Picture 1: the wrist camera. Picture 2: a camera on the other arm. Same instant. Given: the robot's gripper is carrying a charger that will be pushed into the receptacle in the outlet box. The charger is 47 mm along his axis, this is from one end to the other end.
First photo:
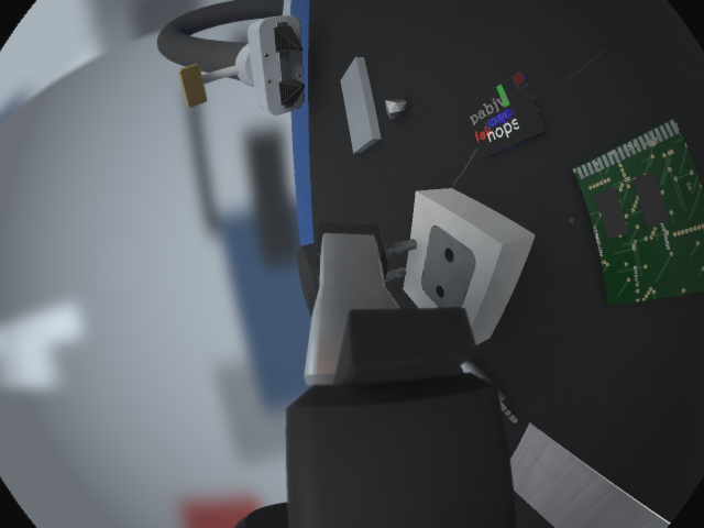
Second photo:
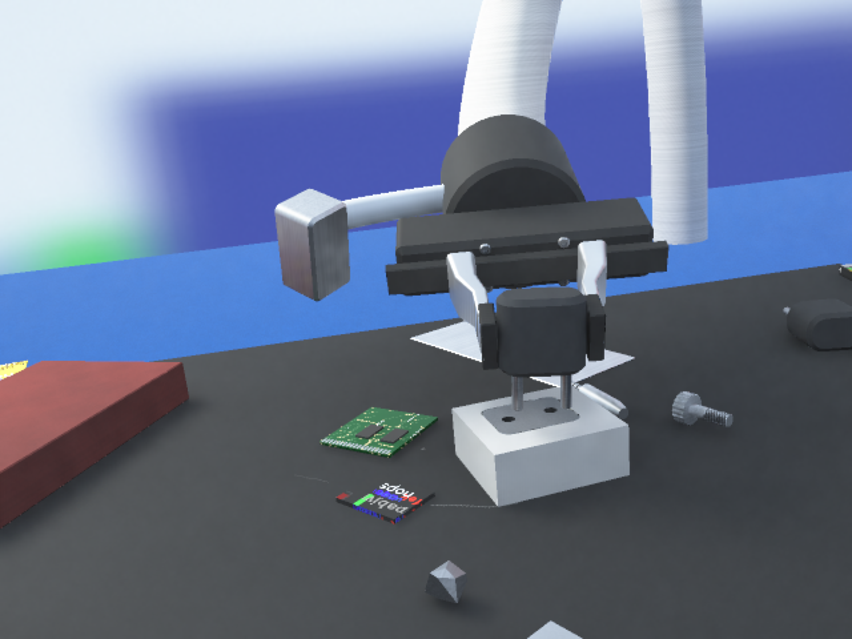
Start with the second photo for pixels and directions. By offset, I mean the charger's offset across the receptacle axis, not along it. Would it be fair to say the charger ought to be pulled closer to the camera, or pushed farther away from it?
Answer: pushed

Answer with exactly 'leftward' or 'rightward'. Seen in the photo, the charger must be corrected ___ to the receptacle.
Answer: leftward

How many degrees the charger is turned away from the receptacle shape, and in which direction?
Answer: 18° clockwise

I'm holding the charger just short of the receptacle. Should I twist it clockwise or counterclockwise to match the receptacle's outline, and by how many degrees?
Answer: Counterclockwise, 18 degrees.

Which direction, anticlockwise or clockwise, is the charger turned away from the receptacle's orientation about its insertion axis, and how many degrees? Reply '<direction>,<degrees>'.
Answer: clockwise,18

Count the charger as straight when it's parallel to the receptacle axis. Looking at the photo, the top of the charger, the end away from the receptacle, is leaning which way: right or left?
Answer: right

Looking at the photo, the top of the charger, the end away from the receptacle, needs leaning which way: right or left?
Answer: left

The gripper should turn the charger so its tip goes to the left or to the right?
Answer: So the tip goes to the right.
